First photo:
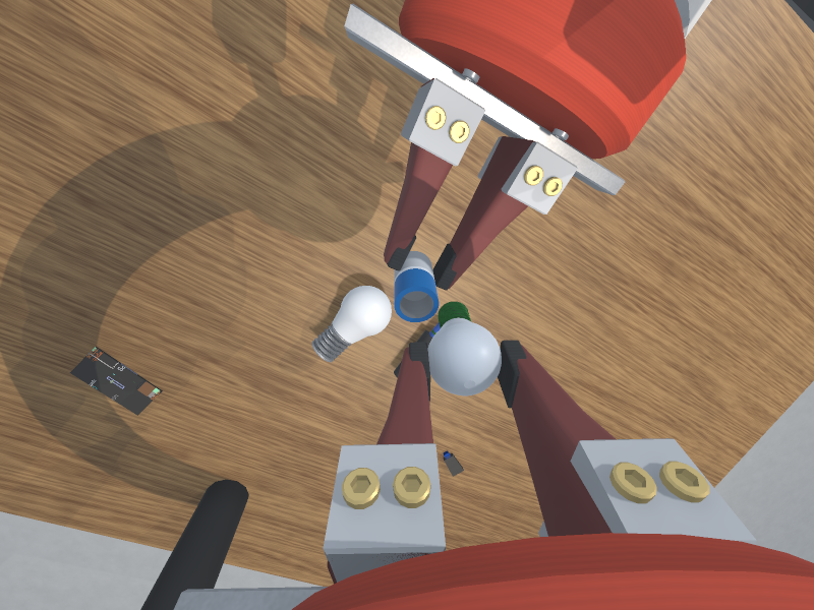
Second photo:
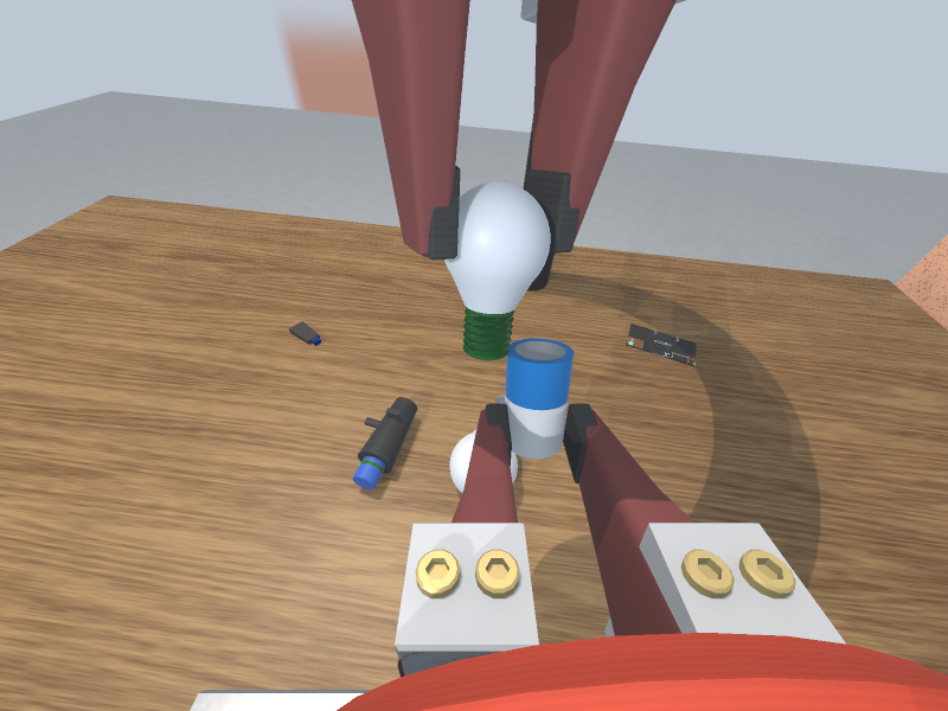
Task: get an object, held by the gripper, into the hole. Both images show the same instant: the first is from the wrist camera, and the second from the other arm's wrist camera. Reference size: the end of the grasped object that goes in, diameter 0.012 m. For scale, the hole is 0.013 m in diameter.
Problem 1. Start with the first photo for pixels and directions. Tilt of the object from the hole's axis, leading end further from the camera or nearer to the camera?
further
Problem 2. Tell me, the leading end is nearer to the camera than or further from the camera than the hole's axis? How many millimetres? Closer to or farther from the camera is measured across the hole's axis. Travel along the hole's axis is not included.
6.1 mm further
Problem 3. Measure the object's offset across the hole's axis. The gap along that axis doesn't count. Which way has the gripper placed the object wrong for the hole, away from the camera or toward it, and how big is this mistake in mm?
Away from the camera, 6.1 mm.
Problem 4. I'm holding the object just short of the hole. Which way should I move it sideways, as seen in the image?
Left.
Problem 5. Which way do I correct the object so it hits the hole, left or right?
left
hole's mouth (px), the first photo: (416, 305)
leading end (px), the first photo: (452, 313)
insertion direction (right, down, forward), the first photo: [-0.03, -0.62, 0.78]
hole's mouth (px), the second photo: (540, 350)
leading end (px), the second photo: (486, 350)
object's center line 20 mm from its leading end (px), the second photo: (492, 270)
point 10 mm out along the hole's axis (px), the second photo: (543, 312)
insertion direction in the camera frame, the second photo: [0.00, 0.90, 0.43]
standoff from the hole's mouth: 1.2 mm
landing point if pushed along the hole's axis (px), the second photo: (485, 354)
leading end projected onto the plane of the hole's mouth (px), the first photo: (452, 311)
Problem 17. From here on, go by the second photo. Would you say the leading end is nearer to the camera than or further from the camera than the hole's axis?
nearer
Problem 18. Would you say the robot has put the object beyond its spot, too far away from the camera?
No
